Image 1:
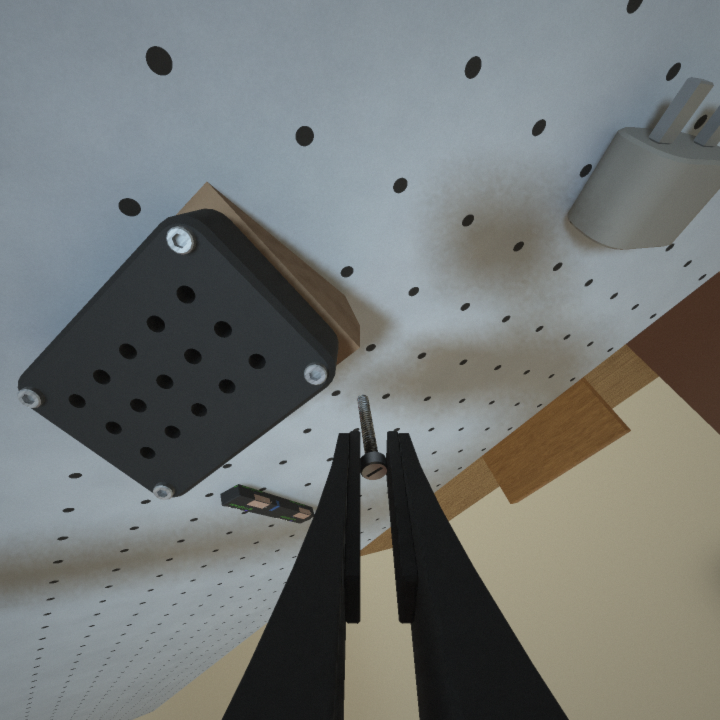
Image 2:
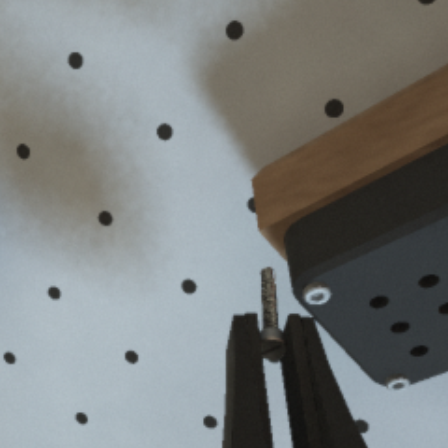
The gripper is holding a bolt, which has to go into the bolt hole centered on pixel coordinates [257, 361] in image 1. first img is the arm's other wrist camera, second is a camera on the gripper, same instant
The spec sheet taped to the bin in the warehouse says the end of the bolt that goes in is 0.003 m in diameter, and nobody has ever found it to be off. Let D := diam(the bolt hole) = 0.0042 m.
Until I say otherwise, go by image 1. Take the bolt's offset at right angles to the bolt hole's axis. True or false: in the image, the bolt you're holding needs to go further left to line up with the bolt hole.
True

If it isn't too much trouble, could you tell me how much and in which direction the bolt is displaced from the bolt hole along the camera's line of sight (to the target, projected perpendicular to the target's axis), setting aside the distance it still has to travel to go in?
2.9 mm away from the camera

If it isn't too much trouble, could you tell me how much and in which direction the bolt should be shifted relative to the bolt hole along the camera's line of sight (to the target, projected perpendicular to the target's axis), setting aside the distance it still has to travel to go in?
2.9 mm toward the camera

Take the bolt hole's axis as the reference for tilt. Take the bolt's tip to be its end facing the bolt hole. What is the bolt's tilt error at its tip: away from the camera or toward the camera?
The tip is off by 7° toward the camera.

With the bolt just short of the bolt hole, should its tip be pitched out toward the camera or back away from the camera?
Back away from the camera

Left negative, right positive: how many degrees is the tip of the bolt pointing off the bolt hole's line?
-8°

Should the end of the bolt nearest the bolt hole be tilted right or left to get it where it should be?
right
